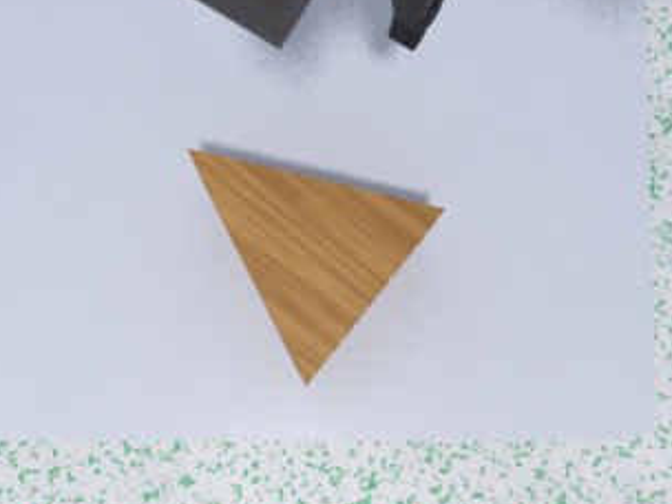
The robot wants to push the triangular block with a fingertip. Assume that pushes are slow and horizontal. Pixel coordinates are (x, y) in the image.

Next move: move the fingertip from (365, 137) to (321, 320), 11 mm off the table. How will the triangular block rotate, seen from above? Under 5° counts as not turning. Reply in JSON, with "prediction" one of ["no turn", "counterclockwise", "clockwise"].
{"prediction": "clockwise"}
